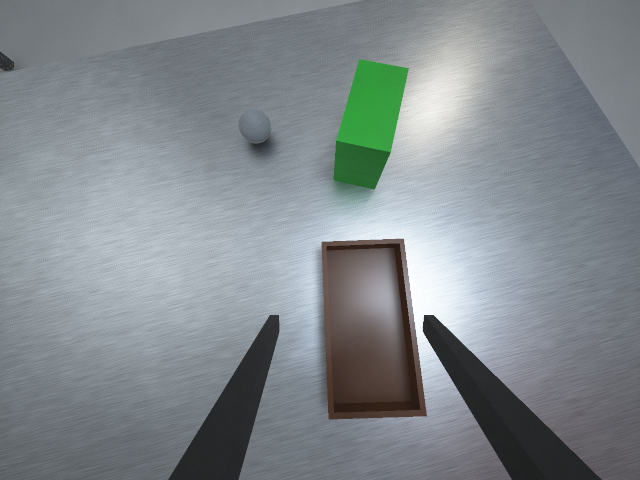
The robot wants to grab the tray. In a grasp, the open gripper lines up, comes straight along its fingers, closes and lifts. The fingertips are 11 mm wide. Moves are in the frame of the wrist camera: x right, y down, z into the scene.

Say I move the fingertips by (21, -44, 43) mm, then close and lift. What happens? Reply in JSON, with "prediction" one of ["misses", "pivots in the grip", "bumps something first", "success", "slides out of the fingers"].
{"prediction": "misses"}

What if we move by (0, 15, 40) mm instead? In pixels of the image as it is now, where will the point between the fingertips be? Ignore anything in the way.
(343, 324)

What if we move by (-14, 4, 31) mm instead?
(324, 313)

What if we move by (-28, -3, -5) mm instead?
(300, 319)
